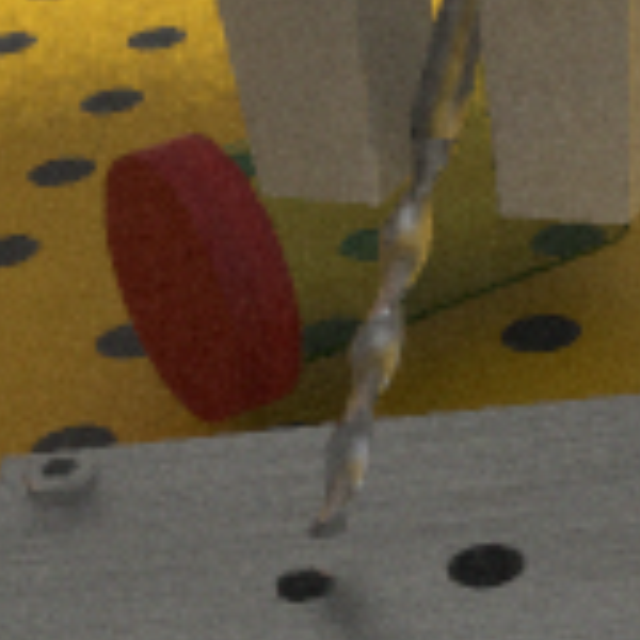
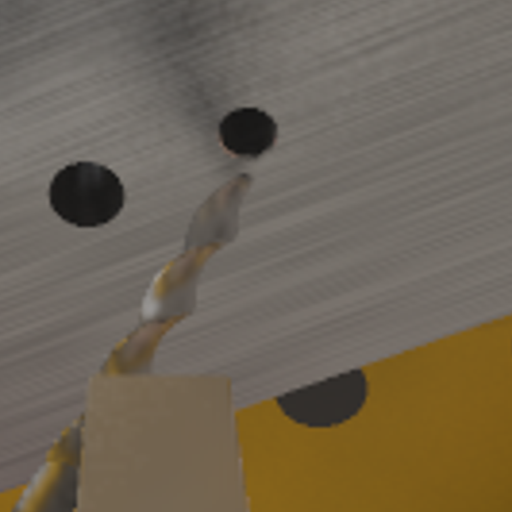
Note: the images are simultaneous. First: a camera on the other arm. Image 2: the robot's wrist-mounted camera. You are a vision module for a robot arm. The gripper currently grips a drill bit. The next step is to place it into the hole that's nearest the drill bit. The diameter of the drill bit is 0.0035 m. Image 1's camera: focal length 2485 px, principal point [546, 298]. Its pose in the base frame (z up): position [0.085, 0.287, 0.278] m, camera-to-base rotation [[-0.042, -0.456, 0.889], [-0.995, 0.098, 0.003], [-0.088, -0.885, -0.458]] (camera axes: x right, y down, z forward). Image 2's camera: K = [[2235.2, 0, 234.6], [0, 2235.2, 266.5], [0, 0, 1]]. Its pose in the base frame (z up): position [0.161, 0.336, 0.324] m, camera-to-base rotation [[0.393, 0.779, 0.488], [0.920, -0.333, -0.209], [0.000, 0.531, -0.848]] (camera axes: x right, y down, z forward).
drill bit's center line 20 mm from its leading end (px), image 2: [137, 356]
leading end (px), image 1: [326, 531]
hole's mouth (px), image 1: [303, 584]
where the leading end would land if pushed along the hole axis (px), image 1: [331, 562]
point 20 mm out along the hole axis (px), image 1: [264, 334]
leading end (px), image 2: [237, 188]

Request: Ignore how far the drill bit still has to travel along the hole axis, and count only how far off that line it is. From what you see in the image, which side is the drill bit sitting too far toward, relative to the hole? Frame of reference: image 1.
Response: The right
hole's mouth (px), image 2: [247, 134]

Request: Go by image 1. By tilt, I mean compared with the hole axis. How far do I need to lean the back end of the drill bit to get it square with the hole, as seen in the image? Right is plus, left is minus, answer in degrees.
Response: -19°

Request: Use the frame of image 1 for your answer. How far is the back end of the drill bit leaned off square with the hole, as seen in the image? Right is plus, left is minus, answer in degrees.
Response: 19°

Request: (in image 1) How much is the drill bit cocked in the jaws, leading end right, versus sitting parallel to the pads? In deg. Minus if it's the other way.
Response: -19
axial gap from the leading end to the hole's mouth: 2.6 mm
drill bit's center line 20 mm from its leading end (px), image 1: [390, 292]
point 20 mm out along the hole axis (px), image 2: [249, 282]

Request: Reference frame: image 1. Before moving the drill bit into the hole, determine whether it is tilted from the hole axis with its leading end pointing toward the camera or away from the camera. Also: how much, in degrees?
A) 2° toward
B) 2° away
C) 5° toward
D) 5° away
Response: D
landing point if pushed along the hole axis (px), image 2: [237, 170]

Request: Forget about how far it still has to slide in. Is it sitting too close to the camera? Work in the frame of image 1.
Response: No

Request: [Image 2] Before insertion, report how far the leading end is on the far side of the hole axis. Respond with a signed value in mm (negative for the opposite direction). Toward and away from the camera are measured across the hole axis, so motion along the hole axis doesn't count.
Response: 3.0

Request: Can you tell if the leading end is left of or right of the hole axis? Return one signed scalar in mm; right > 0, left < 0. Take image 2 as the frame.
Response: -0.7

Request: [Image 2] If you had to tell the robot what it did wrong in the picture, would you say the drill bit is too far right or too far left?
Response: I'd say it's too far left.
